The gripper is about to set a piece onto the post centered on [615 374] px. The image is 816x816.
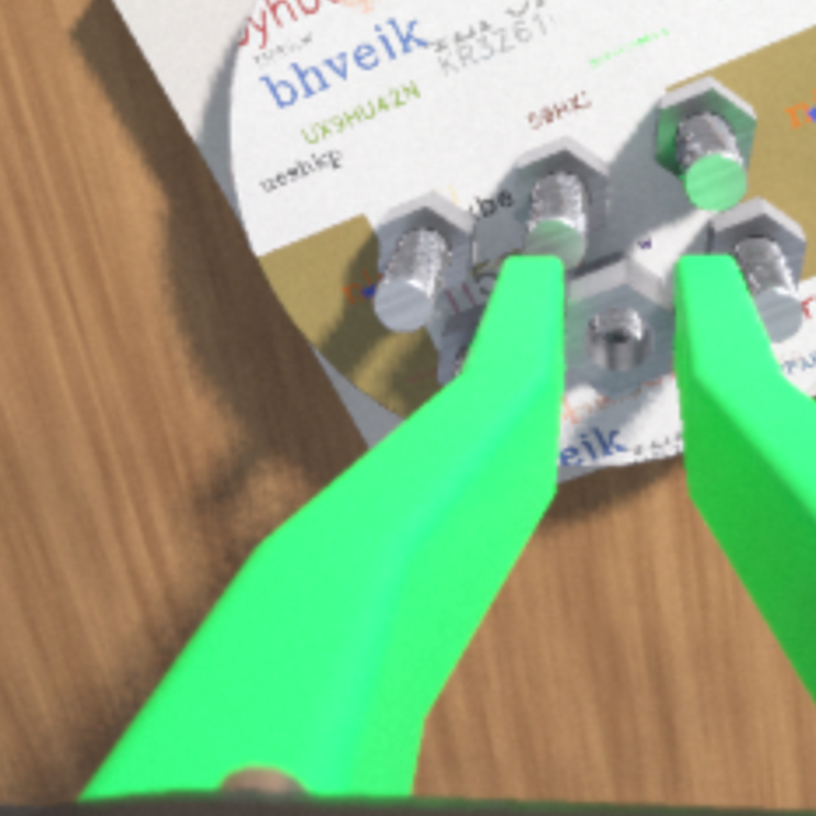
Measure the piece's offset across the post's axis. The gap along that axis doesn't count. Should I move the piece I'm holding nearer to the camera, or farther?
I should move it farther.
